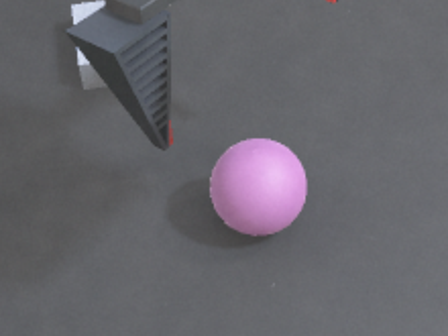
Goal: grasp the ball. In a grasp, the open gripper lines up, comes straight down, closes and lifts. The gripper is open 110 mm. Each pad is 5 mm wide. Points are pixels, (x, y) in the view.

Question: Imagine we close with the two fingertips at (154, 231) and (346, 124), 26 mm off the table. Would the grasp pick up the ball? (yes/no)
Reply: yes
